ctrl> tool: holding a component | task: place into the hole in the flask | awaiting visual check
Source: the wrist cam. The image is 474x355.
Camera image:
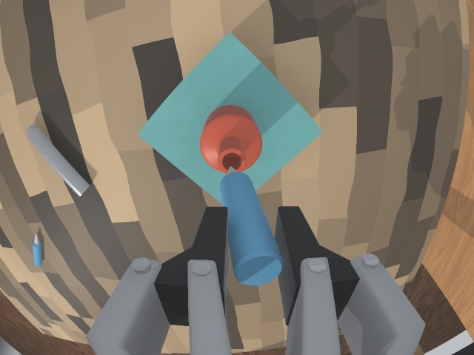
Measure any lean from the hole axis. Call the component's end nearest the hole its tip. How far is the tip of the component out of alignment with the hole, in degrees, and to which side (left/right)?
6 degrees, left
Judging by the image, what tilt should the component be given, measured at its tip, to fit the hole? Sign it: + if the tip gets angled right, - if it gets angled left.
6°
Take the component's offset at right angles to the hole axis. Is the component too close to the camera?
No.
